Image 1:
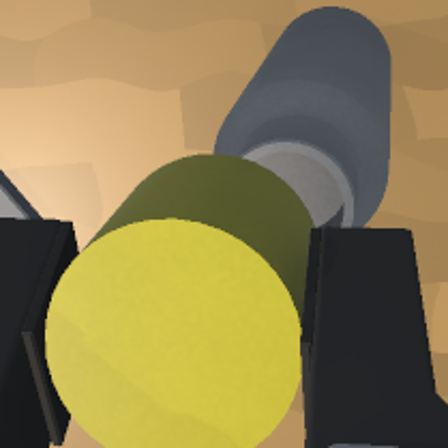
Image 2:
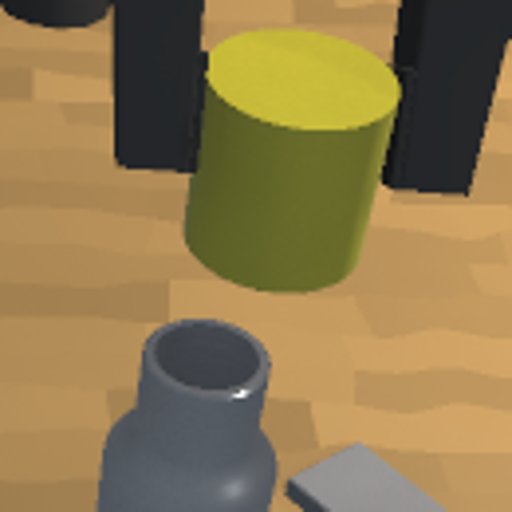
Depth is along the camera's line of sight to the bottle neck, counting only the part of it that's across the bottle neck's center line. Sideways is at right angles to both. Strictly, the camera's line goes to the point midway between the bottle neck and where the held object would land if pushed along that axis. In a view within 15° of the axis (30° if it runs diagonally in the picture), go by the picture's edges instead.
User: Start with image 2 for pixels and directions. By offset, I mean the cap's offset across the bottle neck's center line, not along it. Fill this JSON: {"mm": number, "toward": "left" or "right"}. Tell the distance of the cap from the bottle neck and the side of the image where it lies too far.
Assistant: {"mm": 6.6, "toward": "right"}
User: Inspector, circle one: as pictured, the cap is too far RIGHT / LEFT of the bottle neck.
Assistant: Right
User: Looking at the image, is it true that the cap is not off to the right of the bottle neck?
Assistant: No
